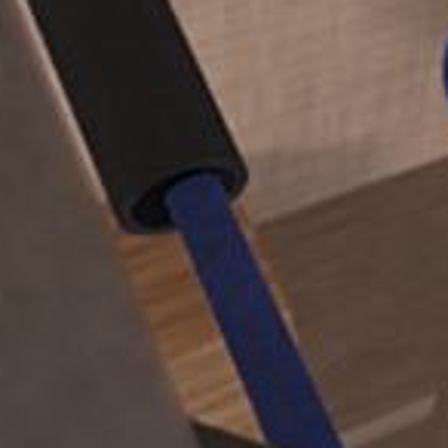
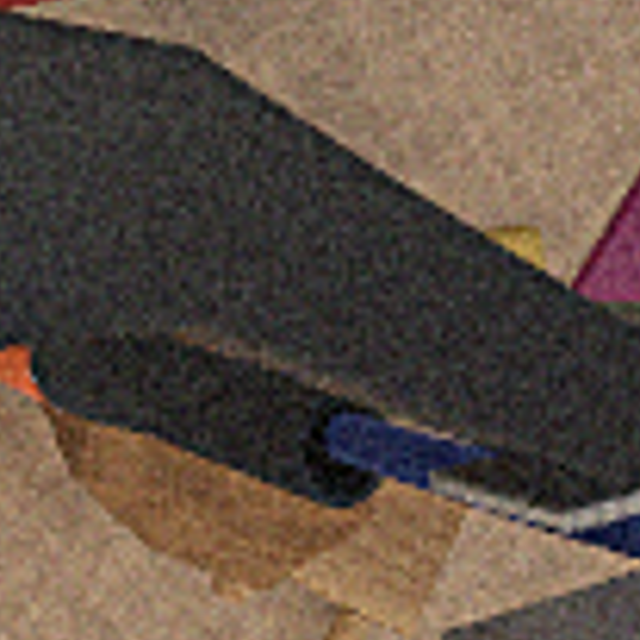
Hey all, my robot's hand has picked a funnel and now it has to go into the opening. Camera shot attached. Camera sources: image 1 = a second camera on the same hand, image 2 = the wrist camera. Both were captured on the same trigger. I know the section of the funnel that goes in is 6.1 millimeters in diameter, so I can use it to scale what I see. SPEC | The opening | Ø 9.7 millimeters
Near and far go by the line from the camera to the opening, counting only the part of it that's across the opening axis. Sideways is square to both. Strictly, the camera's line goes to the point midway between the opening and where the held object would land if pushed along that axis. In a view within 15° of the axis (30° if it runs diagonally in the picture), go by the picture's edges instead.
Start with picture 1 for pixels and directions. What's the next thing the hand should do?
It's lined up and straight, so guide it straight in.
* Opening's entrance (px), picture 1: [184, 197]
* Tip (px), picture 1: [192, 190]
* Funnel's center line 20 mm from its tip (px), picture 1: [277, 383]
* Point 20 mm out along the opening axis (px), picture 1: [268, 390]
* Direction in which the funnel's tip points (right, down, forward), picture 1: [-0.46, -0.79, 0.40]
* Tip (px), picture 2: [344, 436]
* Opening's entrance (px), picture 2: [344, 449]
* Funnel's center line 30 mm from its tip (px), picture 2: [541, 495]
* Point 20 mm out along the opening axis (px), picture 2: [468, 488]
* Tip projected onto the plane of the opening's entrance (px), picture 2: [344, 436]
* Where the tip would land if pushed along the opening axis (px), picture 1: [192, 189]
